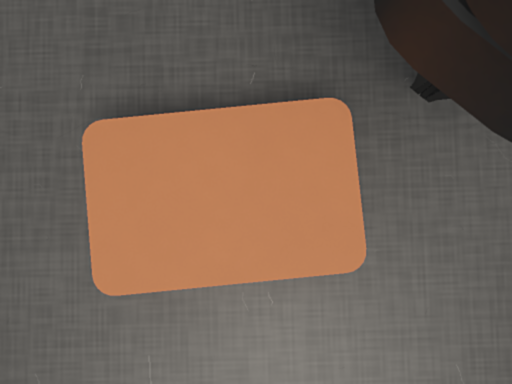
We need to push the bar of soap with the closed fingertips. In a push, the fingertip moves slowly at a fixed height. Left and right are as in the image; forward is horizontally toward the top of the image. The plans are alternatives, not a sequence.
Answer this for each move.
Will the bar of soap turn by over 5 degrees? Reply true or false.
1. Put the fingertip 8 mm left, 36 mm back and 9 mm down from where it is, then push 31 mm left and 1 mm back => false
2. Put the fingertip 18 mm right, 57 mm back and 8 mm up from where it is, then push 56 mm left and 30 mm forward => true
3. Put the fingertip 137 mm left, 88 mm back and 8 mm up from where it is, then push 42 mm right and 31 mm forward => false
